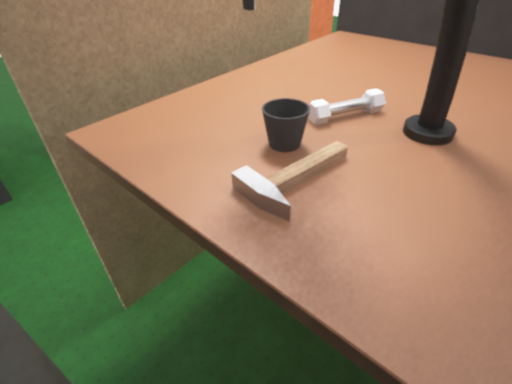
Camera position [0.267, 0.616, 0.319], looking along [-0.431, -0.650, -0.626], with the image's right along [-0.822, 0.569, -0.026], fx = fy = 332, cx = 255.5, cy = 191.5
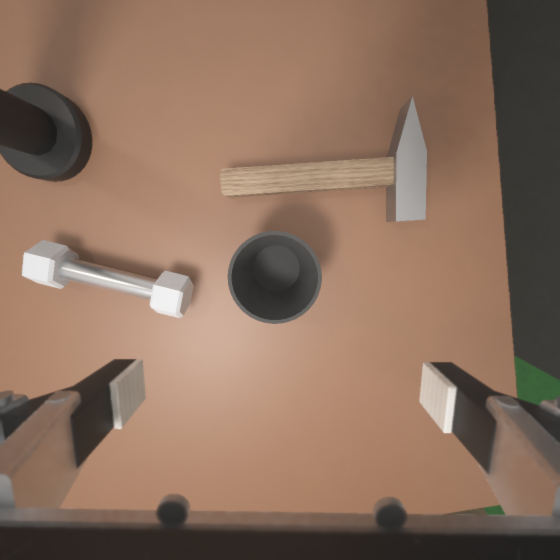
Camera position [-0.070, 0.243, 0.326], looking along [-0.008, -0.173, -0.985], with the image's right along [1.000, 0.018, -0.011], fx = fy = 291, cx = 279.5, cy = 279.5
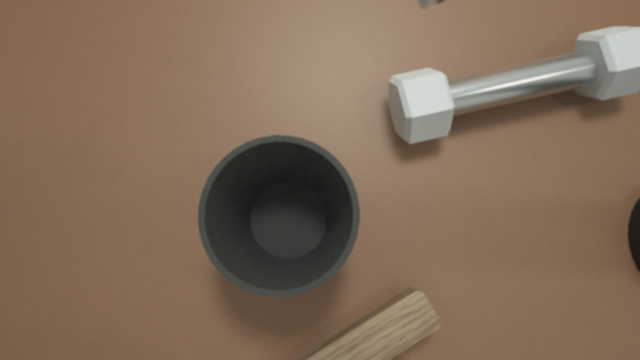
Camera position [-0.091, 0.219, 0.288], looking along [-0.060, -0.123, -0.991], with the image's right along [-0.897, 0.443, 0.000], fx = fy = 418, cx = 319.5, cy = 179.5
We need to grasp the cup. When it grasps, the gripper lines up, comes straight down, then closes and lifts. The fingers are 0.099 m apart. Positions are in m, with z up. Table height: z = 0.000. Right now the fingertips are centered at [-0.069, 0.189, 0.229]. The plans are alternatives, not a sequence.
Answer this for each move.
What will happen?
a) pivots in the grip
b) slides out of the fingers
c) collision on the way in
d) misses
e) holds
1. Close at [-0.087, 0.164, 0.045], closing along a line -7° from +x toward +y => b
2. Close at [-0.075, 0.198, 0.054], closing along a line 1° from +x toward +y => e
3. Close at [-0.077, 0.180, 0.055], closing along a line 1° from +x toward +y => e
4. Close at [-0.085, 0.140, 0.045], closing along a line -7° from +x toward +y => d
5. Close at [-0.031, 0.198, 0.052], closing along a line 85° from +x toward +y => b
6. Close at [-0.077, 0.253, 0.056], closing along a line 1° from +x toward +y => d
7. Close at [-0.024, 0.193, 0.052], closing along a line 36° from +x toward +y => c
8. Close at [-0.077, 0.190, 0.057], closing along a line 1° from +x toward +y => e
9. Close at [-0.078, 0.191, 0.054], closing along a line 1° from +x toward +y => e
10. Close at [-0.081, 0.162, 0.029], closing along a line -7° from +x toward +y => b
